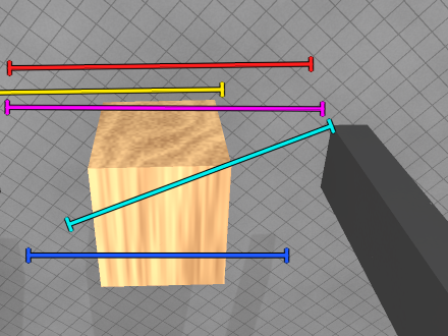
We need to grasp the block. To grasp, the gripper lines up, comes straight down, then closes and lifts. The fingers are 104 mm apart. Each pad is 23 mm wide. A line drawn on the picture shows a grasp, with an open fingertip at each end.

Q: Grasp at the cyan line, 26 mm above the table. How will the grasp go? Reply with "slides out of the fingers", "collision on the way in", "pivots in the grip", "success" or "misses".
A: success
